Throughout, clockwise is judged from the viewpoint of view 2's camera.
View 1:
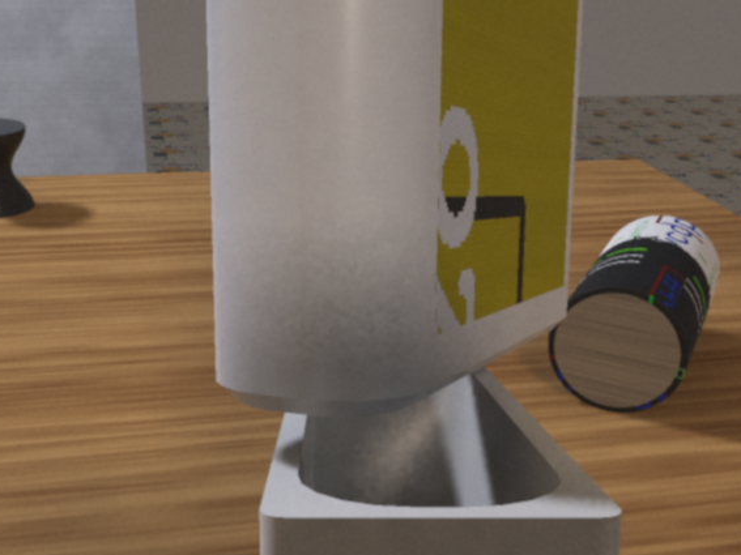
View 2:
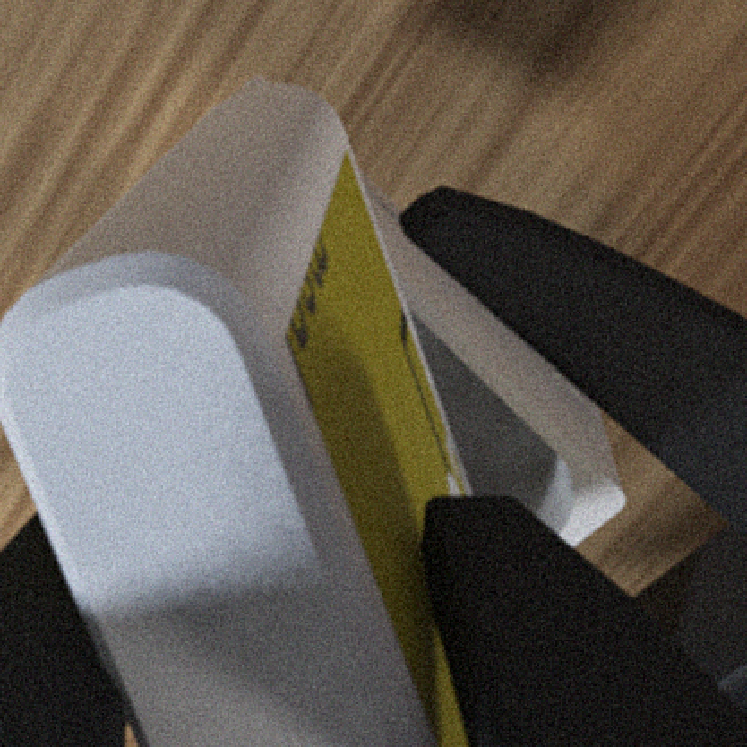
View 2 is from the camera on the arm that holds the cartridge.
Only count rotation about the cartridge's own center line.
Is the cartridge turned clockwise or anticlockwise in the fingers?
Anticlockwise
